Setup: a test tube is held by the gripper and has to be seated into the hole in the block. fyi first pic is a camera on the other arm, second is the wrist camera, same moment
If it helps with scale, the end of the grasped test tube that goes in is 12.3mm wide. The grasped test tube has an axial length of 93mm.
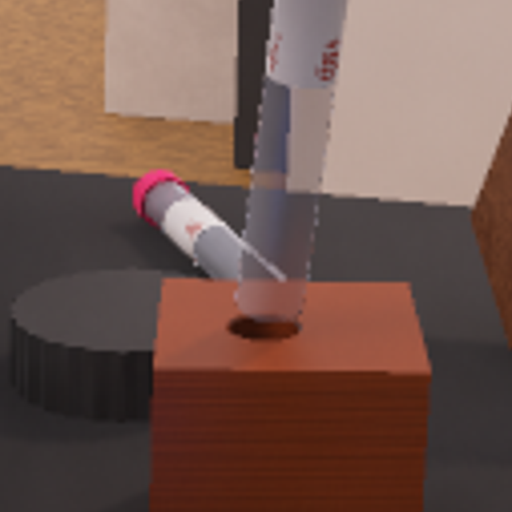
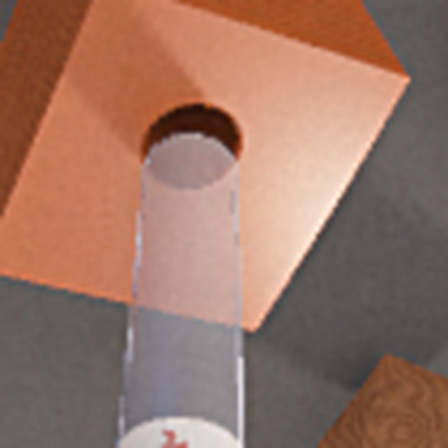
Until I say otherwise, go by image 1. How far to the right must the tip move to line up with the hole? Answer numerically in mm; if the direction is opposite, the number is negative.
-0.8
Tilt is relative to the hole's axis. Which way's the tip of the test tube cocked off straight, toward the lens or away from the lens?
Away
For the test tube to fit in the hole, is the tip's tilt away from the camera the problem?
Yes
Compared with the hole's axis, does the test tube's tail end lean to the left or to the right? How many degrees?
Right, 5°
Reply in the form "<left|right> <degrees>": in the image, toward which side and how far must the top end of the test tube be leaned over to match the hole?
left 5
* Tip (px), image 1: [269, 307]
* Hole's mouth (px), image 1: [264, 326]
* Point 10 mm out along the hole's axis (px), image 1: [266, 274]
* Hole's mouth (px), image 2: [192, 147]
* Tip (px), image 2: [190, 168]
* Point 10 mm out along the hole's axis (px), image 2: [205, 194]
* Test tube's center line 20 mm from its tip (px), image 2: [187, 274]
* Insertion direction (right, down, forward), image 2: [-0.05, -0.55, 0.83]
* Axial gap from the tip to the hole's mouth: 3.9 mm
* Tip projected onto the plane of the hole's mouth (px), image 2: [185, 150]
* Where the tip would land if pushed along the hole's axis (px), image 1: [268, 327]
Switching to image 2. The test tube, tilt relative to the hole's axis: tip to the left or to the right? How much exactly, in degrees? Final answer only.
Right, 10°
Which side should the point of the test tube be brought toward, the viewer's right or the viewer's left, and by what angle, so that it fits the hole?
The viewer's left, 10°
